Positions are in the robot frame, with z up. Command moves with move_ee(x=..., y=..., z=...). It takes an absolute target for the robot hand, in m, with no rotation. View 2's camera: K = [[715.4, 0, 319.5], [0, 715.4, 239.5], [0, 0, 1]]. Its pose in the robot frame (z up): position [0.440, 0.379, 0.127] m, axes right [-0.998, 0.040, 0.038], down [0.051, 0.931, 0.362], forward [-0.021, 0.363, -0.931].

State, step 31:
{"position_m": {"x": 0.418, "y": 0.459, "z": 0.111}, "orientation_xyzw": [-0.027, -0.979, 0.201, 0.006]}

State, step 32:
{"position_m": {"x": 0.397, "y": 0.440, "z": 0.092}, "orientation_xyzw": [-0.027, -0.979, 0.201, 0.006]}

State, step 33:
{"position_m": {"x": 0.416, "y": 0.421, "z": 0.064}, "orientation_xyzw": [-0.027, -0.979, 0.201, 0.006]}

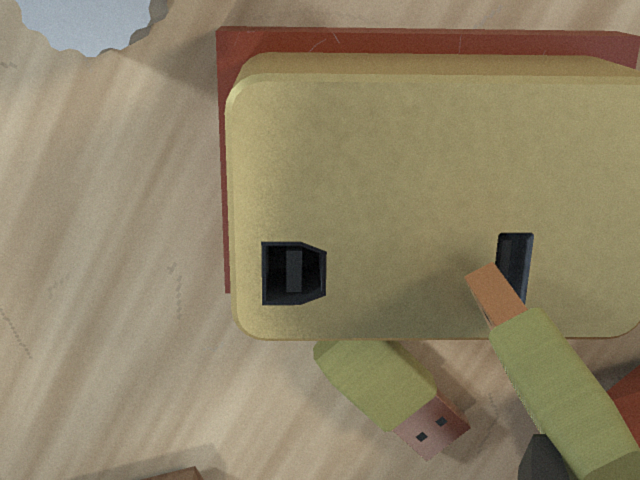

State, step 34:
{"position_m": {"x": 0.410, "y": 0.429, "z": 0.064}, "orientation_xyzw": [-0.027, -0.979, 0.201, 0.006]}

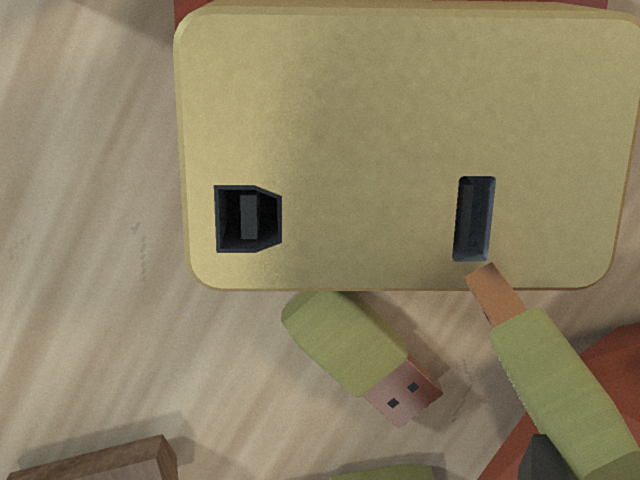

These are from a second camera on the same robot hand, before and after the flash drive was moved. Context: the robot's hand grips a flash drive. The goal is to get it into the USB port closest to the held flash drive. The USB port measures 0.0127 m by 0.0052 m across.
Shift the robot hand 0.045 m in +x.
move_ee(x=0.455, y=0.429, z=0.064)
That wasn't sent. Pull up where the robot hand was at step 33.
{"x": 0.416, "y": 0.421, "z": 0.064}
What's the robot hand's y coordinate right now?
0.429 m
